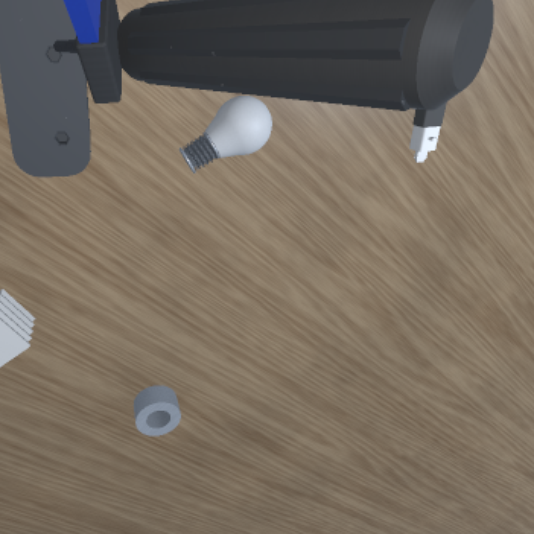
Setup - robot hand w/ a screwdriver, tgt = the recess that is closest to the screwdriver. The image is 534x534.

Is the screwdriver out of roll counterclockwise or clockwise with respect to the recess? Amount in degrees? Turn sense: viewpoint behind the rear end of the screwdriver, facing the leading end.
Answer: Hard to tell from this view: probably between 22° clockwise and 8° counterclockwise. A closer look or another angle would help.

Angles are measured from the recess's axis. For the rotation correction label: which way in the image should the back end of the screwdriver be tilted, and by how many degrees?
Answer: Left, 28°

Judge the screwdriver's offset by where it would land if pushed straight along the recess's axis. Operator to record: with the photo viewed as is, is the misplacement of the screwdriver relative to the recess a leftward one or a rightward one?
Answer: Rightward

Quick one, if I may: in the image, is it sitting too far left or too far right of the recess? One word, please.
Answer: right

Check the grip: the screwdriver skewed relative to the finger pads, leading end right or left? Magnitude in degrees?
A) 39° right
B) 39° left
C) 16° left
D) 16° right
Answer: B

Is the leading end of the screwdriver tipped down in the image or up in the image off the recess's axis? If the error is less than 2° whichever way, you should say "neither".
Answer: neither
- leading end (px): x=58, y=46
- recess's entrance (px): x=53, y=54
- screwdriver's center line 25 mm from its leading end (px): x=92, y=46
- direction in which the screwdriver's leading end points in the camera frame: [-0.63, -0.32, 0.71]

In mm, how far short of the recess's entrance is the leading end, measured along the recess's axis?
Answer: Can't tell exactly from nearly end-on: probably 0 to 9 mm. A look from the side would settle it.
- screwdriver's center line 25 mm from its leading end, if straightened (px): x=53, y=48
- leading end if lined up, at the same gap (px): x=53, y=54
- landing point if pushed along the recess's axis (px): x=58, y=46
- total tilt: 28°
